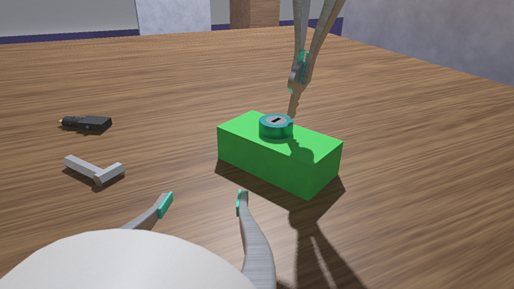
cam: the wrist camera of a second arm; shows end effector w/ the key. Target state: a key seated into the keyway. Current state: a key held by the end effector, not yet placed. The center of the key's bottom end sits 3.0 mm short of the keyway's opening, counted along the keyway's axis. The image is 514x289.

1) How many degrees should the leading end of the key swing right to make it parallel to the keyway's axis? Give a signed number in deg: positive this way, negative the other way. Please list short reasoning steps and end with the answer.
Leading end at [291, 117]
30 mm back along its center line: [299, 77]
If it were straight, that would be at [294, 76]
The difference has a component of 5.7 px right
At about 1.54 px/mm, that's 5.7 / 1.54 = 3.7 mm
Its tail end leans asin(3.7 / 30) = 7° that way, so its leading end points left
So: +7
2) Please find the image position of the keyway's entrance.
[276, 120]
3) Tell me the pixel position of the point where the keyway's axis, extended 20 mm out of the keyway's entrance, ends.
[277, 93]
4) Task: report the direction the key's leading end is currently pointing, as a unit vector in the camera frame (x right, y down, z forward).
[-0.14, 0.83, 0.54]
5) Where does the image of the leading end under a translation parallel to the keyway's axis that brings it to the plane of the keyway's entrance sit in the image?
[290, 121]
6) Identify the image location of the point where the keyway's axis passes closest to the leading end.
[276, 116]
